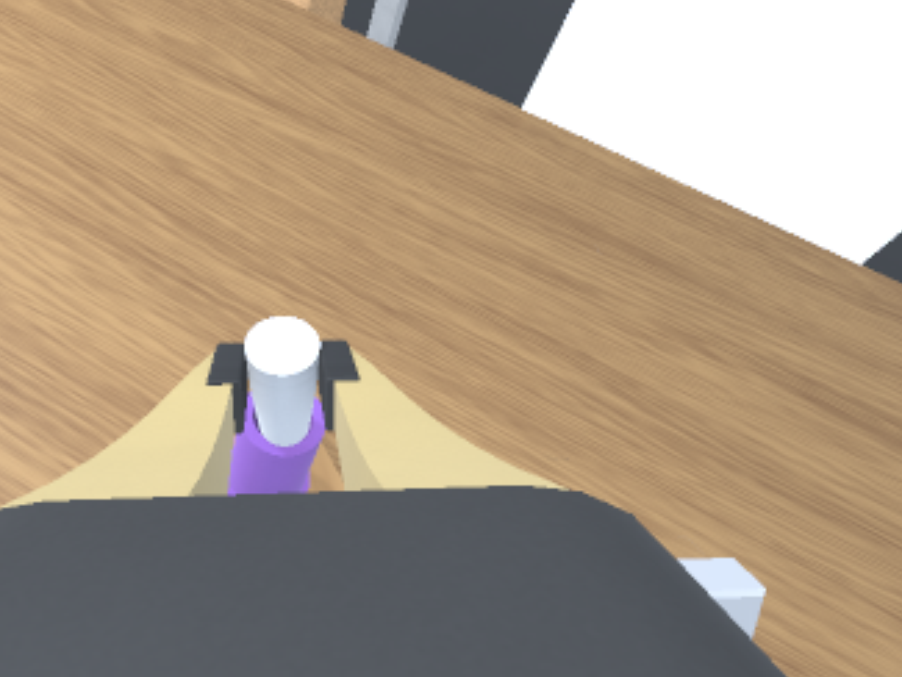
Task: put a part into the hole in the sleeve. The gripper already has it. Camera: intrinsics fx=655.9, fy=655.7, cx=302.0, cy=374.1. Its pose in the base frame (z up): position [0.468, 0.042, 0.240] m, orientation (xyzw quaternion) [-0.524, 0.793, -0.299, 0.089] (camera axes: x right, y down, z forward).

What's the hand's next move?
Tilt the part's upper end 9° right, pivoting on its tip. Move the part 0.9 mm left and 3.0 mm away from the camera. Then push it straight in.
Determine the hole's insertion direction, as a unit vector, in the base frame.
[0.00, 0.00, -1.00]
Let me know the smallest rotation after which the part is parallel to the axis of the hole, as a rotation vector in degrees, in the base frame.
[8, -5, 0]
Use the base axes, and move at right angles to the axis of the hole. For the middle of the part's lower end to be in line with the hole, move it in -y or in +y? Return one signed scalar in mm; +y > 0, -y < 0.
-1.2
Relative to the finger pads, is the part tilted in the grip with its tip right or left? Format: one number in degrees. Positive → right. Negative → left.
0
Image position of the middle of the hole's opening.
(283, 417)
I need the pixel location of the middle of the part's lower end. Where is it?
(284, 424)
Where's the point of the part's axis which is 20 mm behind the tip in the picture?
(283, 382)
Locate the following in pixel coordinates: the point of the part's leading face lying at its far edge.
(290, 404)
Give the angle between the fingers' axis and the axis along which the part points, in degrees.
56
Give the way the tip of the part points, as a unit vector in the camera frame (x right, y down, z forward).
[-0.01, 0.59, 0.81]
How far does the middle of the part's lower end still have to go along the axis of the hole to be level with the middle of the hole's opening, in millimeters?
1.3 mm
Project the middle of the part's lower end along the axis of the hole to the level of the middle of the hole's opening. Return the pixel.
(283, 427)
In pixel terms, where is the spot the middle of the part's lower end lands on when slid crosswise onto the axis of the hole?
(284, 415)
